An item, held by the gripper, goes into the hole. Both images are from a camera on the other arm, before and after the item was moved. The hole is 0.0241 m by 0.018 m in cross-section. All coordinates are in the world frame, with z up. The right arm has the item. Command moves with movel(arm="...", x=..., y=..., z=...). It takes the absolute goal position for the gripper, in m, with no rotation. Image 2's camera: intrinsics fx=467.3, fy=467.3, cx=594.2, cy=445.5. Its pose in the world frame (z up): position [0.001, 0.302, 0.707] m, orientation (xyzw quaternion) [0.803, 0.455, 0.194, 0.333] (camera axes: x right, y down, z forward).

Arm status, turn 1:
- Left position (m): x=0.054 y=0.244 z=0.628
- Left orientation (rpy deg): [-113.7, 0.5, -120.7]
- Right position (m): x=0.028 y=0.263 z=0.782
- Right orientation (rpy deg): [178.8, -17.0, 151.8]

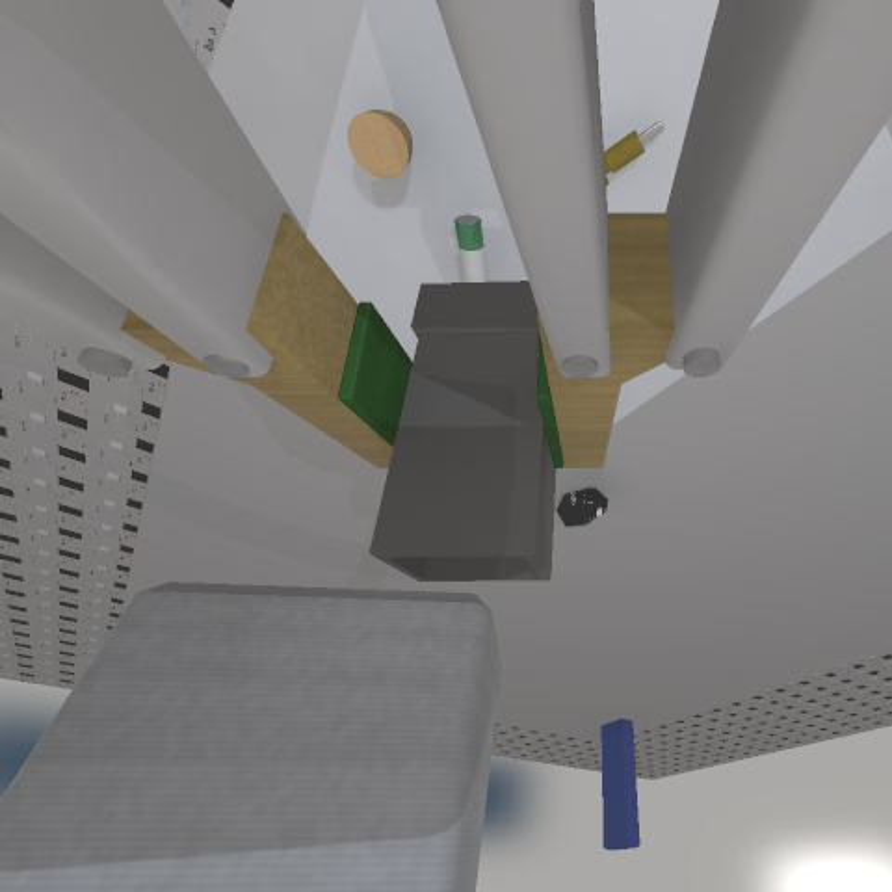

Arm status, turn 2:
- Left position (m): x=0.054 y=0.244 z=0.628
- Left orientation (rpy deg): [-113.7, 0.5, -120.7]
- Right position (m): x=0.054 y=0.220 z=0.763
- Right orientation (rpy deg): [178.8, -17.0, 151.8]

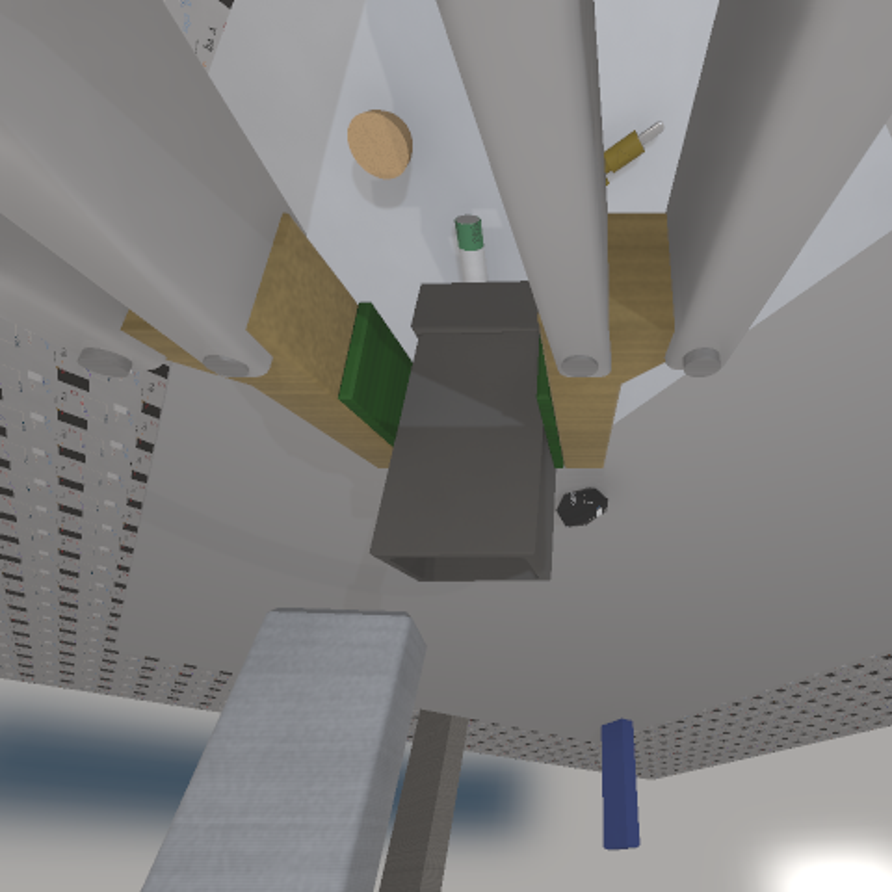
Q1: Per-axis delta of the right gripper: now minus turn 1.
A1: x=0.026 y=-0.043 z=-0.019
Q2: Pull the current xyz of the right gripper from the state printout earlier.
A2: x=0.054 y=0.220 z=0.763
